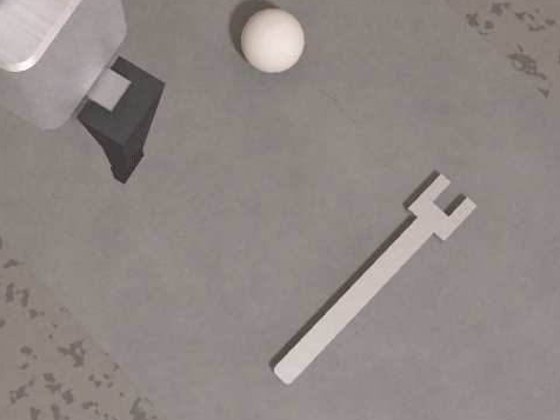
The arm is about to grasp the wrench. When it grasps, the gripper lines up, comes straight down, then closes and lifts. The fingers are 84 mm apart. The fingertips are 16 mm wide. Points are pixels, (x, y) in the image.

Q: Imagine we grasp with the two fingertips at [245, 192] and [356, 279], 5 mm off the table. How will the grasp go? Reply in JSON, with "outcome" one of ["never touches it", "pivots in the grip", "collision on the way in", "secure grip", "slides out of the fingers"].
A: {"outcome": "collision on the way in"}
